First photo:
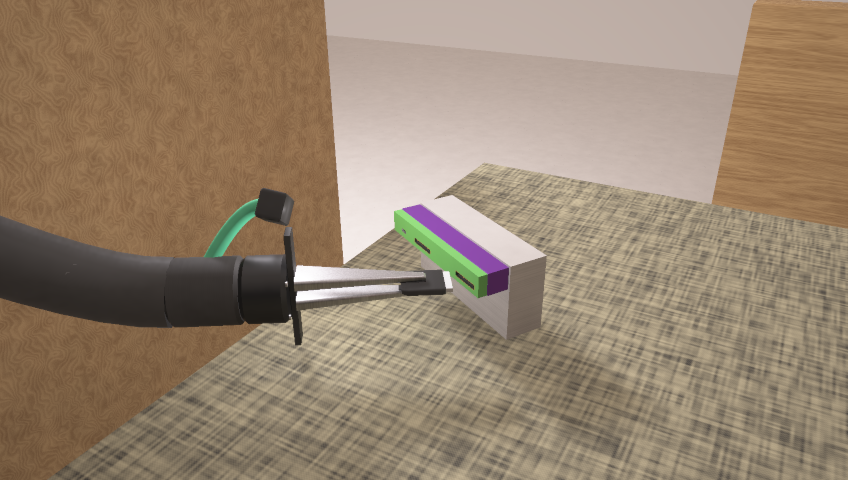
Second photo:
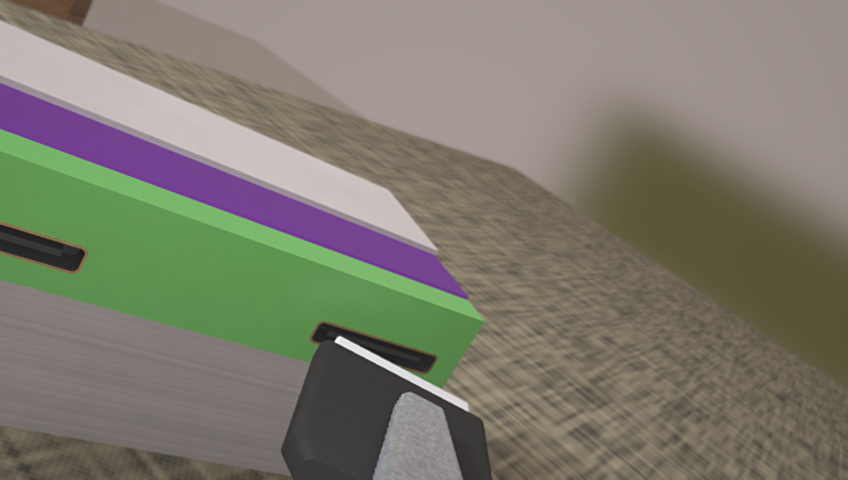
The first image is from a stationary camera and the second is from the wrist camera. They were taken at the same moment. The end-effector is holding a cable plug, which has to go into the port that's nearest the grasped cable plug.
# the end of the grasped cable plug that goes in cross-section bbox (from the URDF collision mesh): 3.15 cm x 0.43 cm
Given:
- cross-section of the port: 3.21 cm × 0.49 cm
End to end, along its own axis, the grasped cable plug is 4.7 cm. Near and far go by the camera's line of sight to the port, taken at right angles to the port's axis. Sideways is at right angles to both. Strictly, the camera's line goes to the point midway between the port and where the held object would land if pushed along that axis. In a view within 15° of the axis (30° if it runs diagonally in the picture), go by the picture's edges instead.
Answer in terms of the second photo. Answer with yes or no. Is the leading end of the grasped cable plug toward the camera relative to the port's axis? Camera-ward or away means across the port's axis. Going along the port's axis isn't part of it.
yes

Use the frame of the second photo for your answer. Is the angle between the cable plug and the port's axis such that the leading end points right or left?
right

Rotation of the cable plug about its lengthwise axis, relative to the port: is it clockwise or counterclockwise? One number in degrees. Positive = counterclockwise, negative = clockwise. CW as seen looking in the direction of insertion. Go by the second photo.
0.0

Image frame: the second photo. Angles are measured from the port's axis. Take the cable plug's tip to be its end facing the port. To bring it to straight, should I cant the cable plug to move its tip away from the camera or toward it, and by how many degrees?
Tip toward the camera, 21.1°

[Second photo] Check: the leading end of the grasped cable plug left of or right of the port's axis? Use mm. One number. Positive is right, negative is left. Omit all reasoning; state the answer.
1
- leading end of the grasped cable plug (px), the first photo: (451, 281)
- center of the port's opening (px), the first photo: (464, 280)
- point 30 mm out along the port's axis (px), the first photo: (437, 288)
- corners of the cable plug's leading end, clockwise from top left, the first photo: (449, 271), (453, 288), (452, 292), (449, 275)
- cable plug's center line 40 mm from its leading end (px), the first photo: (408, 283)
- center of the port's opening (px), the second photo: (376, 349)
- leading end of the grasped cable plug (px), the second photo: (400, 377)
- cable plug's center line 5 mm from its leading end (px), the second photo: (399, 388)
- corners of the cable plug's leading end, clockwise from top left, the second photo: (338, 334), (469, 403), (459, 419), (328, 351)
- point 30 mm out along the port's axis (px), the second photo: (425, 436)
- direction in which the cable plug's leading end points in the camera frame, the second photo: [0.00, -0.26, 0.96]
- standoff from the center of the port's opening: 15 mm
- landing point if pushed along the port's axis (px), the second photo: (378, 338)
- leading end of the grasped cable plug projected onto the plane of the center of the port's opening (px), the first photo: (464, 277)
